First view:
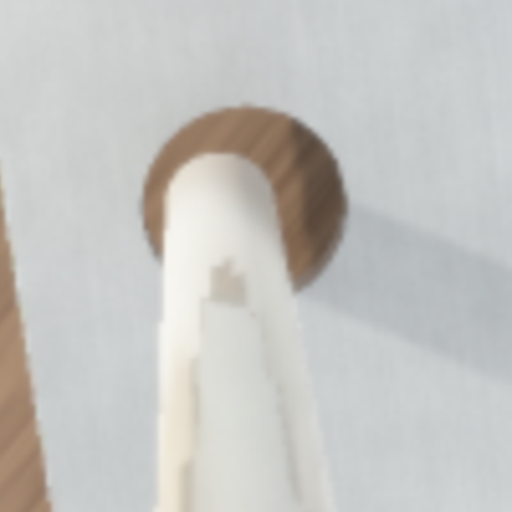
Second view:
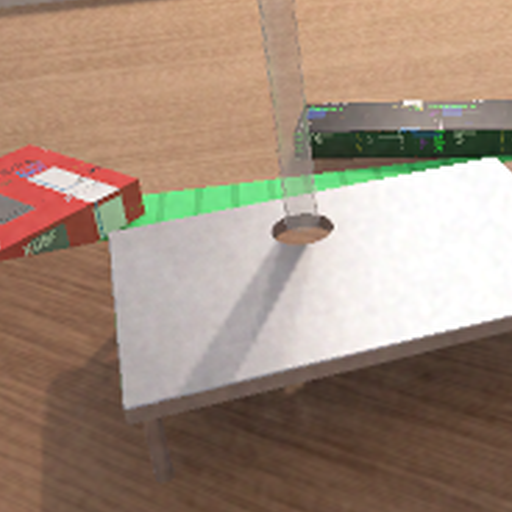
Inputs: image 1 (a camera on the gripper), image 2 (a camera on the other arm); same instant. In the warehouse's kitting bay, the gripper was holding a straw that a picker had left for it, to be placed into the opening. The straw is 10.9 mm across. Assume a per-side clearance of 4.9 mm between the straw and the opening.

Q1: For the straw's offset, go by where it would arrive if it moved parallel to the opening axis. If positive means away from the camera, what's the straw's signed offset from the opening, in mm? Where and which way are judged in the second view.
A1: +2.5 mm
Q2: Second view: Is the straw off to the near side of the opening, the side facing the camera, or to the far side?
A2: far
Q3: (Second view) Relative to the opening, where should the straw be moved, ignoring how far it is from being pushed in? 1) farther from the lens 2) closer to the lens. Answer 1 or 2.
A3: 2
